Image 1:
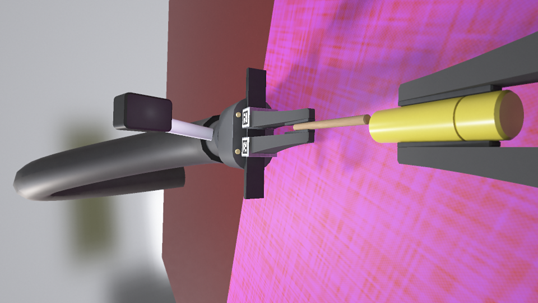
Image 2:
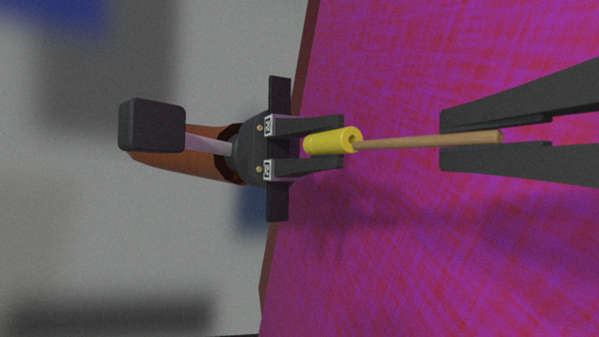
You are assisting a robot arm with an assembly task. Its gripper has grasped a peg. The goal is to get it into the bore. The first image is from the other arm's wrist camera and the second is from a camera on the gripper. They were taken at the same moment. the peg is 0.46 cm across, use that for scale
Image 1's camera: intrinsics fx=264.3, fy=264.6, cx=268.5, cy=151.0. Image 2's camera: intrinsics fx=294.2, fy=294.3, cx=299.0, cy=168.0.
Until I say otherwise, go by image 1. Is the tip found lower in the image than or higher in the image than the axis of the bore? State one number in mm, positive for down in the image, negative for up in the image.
-4
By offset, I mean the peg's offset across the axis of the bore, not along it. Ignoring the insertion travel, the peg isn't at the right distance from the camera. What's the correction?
Move it farther from the camera.
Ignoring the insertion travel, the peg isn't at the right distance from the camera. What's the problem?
It's too close to the camera.
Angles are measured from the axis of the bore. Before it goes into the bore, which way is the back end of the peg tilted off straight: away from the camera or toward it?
The back end is tilted 2° away from the camera.
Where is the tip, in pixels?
(368, 119)
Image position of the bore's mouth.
(380, 126)
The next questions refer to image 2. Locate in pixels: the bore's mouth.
(352, 139)
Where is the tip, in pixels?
(354, 145)
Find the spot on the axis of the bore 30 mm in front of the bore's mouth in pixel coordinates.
(394, 134)
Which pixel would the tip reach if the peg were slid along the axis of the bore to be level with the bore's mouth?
(349, 146)
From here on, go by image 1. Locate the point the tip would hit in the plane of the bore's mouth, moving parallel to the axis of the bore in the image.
(377, 118)
